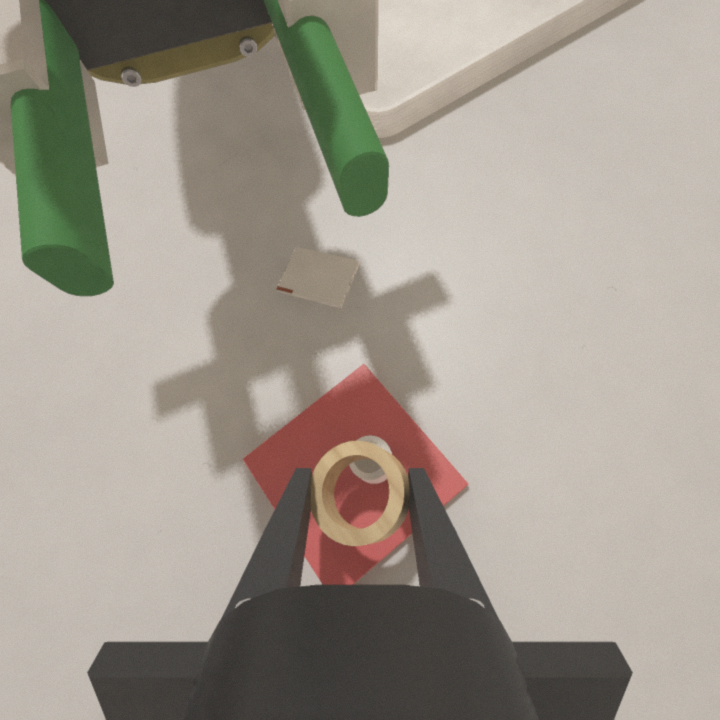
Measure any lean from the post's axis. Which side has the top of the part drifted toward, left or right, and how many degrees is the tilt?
Left, 10°

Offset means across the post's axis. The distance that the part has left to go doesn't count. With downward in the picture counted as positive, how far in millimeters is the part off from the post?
+11.6 mm

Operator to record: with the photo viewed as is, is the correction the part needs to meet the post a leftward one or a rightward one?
Rightward

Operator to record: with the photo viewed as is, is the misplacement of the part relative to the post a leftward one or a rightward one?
Leftward

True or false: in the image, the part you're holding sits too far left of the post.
True
